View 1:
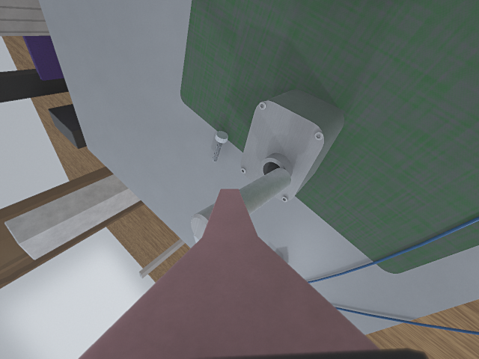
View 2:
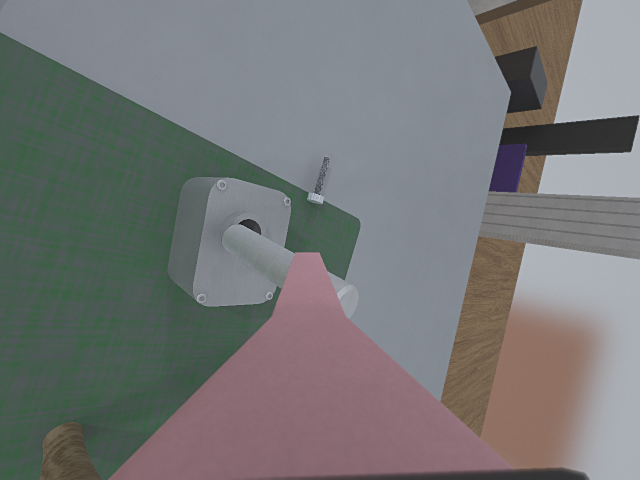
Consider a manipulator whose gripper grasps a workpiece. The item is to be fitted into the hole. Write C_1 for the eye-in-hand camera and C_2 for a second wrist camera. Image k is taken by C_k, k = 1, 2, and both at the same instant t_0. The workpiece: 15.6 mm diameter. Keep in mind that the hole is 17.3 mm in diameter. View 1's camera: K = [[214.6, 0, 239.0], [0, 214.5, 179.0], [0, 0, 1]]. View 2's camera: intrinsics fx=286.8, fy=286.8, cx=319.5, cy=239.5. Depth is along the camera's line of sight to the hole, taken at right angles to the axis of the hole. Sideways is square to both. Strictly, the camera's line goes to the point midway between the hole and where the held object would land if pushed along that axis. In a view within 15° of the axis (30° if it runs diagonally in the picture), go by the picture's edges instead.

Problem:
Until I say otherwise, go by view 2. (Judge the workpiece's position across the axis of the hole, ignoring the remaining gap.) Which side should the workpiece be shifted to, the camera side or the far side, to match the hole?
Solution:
The far side, 8.3 mm.
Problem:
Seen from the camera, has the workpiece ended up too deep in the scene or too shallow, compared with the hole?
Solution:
Too shallow
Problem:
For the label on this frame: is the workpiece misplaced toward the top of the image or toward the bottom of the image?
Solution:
Bottom
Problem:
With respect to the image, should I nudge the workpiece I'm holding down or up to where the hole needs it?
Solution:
up
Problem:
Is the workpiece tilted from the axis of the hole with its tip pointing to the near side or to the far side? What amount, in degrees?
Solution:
near side, 4.8°
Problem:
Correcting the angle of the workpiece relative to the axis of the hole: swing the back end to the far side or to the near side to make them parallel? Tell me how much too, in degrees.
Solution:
near side, 4.8°
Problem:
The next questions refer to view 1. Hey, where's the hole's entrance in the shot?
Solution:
(272, 172)
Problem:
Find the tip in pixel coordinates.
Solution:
(281, 177)
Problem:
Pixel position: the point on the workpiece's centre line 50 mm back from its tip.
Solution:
(239, 204)
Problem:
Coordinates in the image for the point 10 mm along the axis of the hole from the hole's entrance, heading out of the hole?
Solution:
(265, 178)
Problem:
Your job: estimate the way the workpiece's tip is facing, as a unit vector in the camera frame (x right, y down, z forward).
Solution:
[0.62, -0.31, 0.72]
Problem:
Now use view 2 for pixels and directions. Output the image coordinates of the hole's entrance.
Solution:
(247, 234)
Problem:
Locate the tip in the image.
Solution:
(234, 237)
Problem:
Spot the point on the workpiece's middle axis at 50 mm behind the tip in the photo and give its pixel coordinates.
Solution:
(293, 274)
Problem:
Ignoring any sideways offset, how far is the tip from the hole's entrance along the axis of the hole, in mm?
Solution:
2.3 mm
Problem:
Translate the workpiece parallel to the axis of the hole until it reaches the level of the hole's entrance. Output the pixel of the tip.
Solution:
(232, 236)
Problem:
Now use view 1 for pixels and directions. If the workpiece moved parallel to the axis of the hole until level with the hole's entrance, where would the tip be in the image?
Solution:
(283, 176)
